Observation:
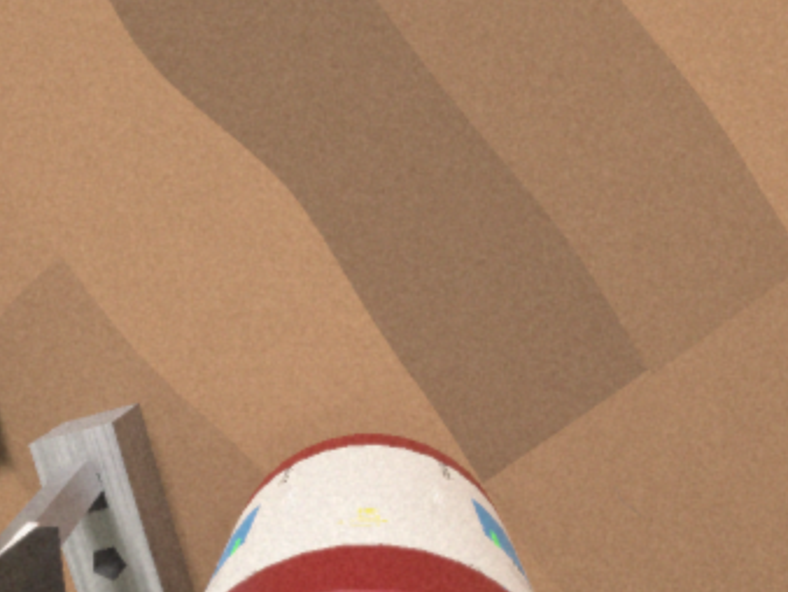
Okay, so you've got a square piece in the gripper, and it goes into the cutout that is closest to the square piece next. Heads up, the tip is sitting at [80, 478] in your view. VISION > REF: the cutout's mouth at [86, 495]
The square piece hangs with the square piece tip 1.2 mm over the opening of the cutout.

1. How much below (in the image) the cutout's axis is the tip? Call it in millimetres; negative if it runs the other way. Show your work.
Tip at [80, 478], cutout at [86, 495]
Gap along the axis ≈ 1.2 mm
Pushed straight in, it lands at [82, 477]
Its miss has a component of 18.2 px up in the image
Scale that way ≈ 4.75 px/mm
Offset = 18.2 / 4.75 = 3.8 mm
=> -3.8
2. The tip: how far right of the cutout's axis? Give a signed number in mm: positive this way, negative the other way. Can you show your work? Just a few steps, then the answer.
Tip at [80, 478], cutout at [86, 495]
Gap along the axis ≈ 1.2 mm
Pushed straight in, it lands at [82, 477]
Its miss has a component of 2.1 px left
Scale that way ≈ 4.59 px/mm
Offset = 2.1 / 4.59 = 0.5 mm
=> -0.5
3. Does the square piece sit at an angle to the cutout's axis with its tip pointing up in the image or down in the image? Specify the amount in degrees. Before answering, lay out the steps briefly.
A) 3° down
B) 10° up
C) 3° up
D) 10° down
Tip at [80, 478]
20 mm back along its center line: [52, 514]
If it were straight, that would be at [46, 508]
The difference has a component of 6.1 px down in the image
At about 5.33 px/mm, that's 6.1 / 5.33 = 1.1 mm
Its tail end leans asin(1.1 / 20) = 3° that way, so its tip points up in the image
=> C
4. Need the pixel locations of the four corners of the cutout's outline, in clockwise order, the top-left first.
[65, 482], [97, 474], [108, 508], [75, 515]
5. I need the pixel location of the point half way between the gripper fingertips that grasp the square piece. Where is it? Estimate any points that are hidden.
[5, 556]
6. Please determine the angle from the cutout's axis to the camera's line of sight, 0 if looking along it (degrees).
25
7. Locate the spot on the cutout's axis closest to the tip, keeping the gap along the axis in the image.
[84, 496]
